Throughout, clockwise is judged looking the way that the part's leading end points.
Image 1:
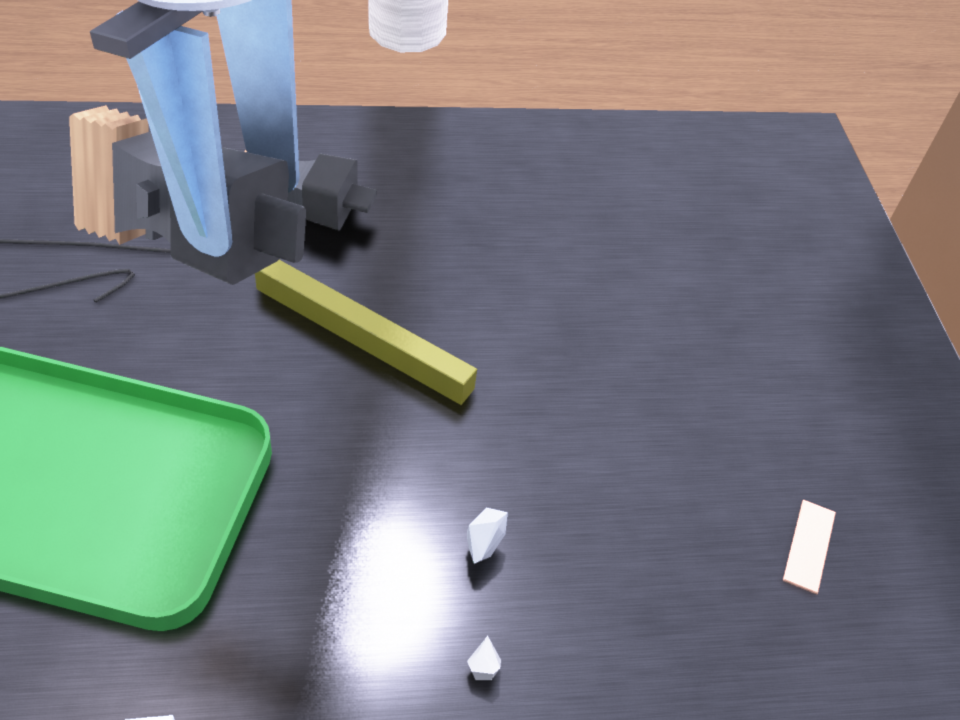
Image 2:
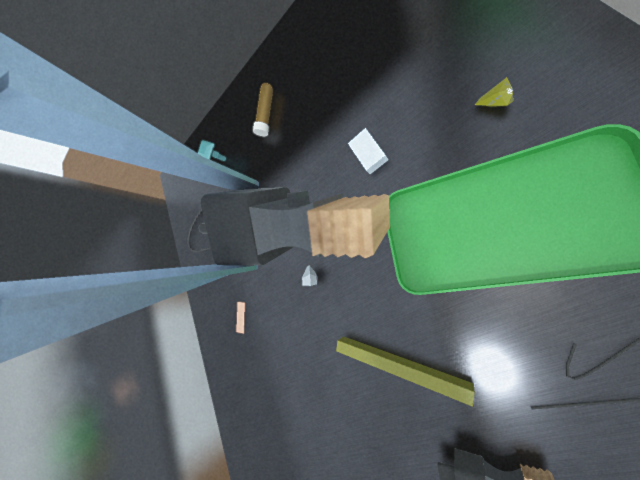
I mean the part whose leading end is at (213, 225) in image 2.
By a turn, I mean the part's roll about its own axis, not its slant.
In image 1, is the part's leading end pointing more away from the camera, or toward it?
toward
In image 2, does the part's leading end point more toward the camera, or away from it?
away
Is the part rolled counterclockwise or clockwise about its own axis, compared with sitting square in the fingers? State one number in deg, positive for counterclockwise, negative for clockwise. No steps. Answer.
17
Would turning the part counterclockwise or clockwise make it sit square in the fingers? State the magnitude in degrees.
17° clockwise
